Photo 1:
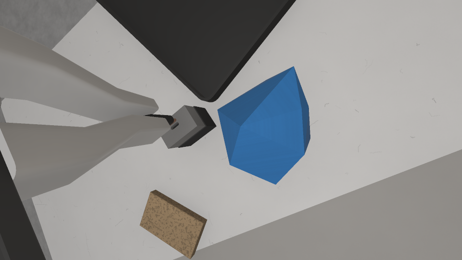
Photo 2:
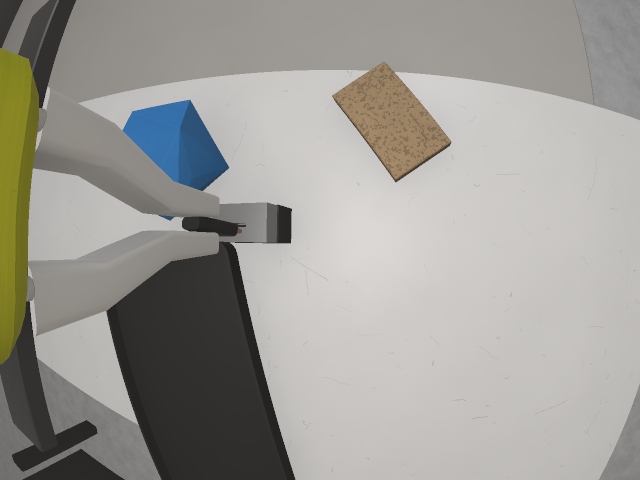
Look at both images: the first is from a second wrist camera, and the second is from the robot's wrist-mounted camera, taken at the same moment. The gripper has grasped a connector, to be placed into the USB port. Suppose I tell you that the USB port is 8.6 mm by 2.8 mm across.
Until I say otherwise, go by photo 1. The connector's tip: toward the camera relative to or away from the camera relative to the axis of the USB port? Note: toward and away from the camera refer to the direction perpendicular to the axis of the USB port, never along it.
Away

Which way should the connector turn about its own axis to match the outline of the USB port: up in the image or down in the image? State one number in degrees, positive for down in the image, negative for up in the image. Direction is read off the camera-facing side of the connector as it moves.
0
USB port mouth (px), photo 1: (174, 125)
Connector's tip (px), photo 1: (172, 122)
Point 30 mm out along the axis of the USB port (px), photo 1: (148, 125)
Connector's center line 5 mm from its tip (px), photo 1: (169, 122)
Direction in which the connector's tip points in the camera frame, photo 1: [0.26, -0.04, 0.96]
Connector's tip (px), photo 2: (235, 231)
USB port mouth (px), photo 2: (238, 225)
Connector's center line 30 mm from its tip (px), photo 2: (199, 224)
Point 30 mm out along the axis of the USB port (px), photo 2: (206, 222)
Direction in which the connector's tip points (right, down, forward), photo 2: [0.29, 0.07, 0.95]
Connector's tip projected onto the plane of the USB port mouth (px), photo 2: (236, 231)
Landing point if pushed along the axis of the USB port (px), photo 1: (173, 122)

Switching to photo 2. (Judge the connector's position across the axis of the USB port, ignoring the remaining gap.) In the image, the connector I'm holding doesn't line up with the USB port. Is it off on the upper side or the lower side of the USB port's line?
lower

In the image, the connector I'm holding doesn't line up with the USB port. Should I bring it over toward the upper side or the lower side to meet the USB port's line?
upper
